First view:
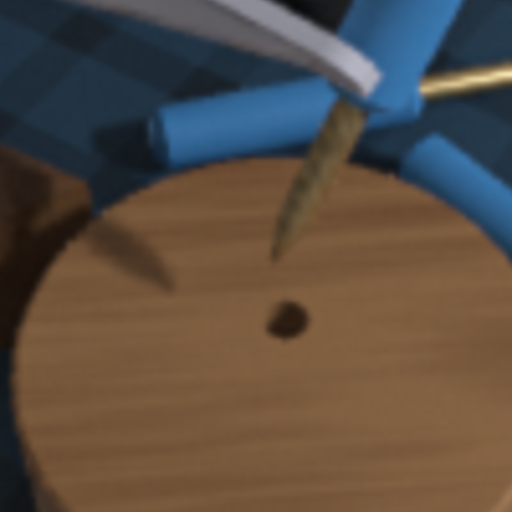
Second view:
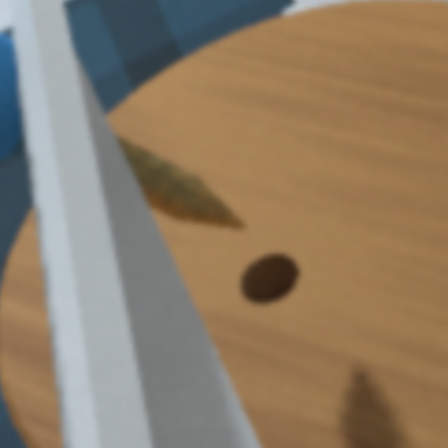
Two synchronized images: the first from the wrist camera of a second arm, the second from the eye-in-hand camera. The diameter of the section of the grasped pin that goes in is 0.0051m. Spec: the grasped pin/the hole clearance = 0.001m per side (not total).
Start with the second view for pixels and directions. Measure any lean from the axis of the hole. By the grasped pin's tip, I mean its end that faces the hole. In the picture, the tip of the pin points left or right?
right

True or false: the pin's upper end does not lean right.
true

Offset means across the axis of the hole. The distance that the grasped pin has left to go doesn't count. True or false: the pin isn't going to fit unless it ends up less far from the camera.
False

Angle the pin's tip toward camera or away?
away

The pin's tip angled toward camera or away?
toward
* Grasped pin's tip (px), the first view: [272, 261]
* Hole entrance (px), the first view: [285, 319]
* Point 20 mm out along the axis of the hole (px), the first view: [286, 233]
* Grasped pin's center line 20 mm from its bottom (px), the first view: [333, 143]
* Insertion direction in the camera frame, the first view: [0.01, 0.54, 0.84]
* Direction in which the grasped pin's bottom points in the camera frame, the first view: [-0.41, 0.75, 0.51]
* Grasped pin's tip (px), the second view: [243, 226]
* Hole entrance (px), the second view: [269, 278]
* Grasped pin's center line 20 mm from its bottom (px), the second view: [90, 149]
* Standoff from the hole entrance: 12 mm
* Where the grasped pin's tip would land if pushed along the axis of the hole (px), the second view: [274, 293]
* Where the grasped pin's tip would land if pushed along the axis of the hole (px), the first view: [272, 311]
